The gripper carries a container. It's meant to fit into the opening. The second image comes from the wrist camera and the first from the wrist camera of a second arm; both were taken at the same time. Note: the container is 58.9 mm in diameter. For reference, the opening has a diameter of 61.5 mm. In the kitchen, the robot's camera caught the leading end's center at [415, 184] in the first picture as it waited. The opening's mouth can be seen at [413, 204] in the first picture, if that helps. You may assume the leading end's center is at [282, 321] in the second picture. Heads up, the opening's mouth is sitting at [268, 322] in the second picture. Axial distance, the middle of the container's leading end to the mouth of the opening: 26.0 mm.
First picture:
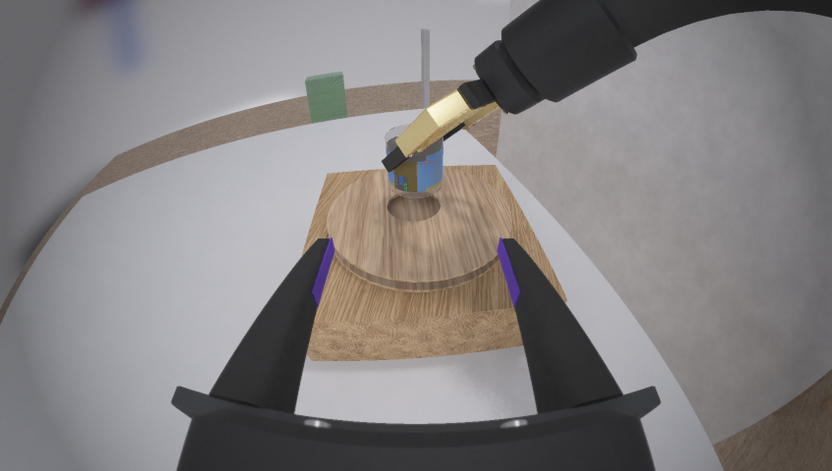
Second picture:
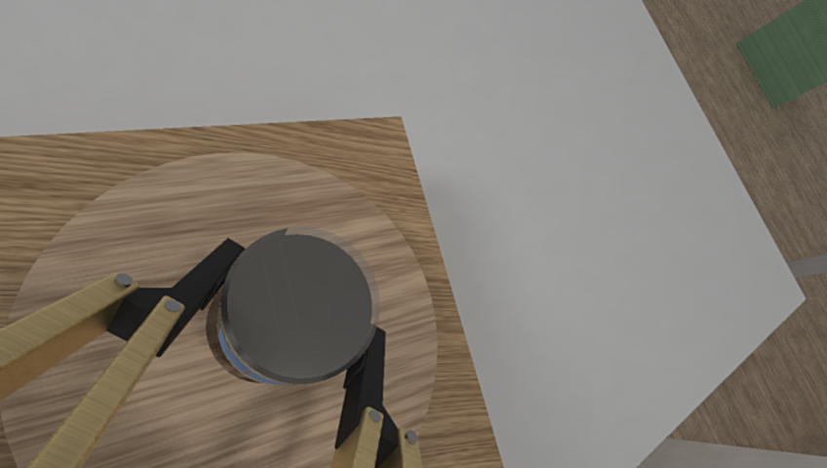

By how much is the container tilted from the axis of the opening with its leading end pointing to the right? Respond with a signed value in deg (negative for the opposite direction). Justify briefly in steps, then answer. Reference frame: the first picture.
Leading end at [415, 184]
30 mm back along its center line: [415, 160]
If it were straight, that would be at [415, 160]
The difference has a component of 0.3 px to the left
At about 0.95 px/mm, that's 0.3 / 0.95 = 0.3 mm
Its rear end leans asin(0.3 / 30) = 1° that way, so its leading end points to the right
Final answer: 1
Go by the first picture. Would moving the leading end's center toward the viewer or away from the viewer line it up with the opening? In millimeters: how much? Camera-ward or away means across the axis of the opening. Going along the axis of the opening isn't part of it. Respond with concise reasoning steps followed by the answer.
Leading end at [415, 184], opening at [413, 204]
Gap along the axis ≈ 26.0 mm
Pushed straight in, it lands at [416, 203]
Its miss has a component of 1.4 px away from the viewer
Scale that way ≈ 0.5 px/mm
Offset = 1.4 / 0.5 = 2.8 mm
Final answer: Toward, 2.8 mm
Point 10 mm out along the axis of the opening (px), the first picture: [413, 197]
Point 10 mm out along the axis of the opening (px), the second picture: [271, 320]
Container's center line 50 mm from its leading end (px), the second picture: [301, 305]
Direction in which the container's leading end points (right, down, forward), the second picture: [-0.39, 0.29, 0.87]
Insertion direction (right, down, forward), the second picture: [-0.40, 0.28, 0.87]
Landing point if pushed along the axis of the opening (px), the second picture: [275, 326]
